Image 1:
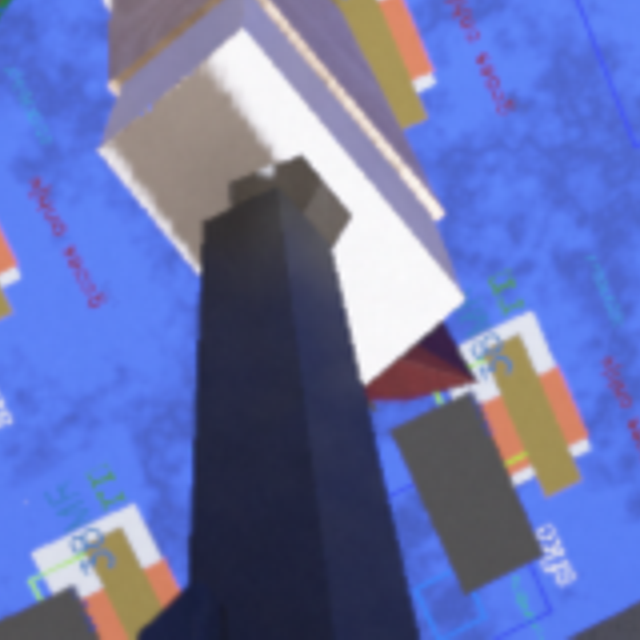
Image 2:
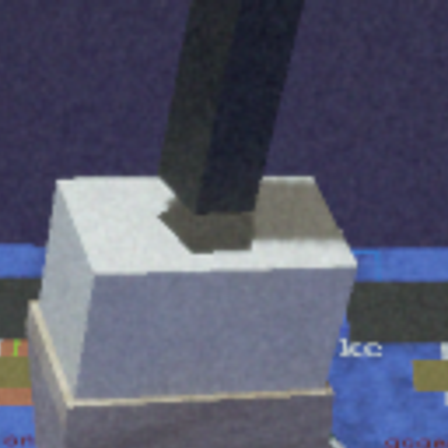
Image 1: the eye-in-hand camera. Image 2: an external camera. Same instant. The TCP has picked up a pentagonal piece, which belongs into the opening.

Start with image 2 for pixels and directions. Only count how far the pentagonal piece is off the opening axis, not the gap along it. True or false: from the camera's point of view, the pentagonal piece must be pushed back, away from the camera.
False
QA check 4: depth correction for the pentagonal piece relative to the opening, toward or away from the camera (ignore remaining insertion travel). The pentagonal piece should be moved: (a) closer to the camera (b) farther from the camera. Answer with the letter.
a
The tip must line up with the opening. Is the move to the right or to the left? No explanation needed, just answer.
Right
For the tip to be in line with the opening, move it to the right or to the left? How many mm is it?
Right, 2 mm
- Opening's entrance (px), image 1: [285, 220]
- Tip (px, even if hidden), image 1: [263, 253]
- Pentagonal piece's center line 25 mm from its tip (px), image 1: [268, 315]
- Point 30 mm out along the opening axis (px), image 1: [292, 292]
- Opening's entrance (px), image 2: [209, 225]
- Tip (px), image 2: [209, 188]
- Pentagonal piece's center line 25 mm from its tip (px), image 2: [226, 107]
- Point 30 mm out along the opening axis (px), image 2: [230, 127]
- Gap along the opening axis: 7 mm
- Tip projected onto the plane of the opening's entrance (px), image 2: [204, 211]
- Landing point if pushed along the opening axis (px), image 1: [262, 237]
